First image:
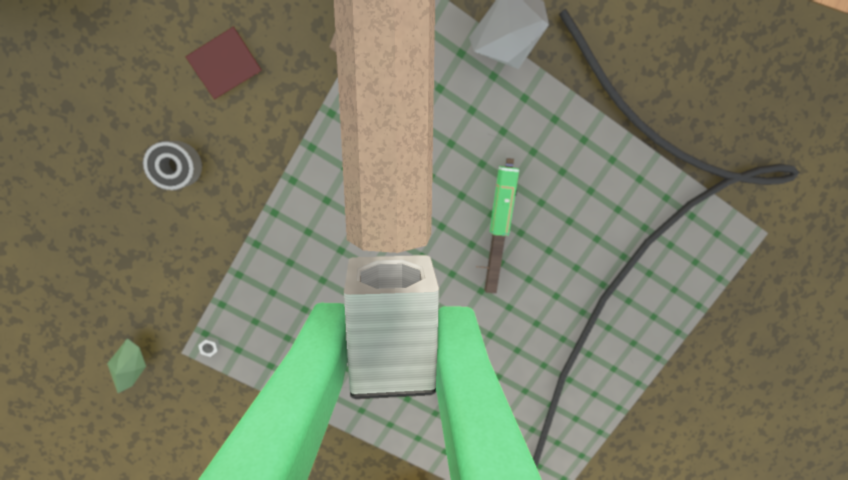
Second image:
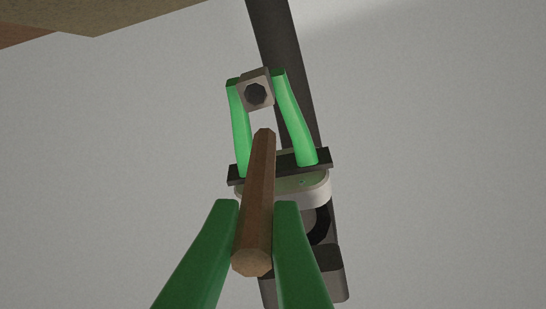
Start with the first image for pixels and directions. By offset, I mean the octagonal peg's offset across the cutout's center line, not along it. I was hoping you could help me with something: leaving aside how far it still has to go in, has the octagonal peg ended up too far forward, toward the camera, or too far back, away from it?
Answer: forward
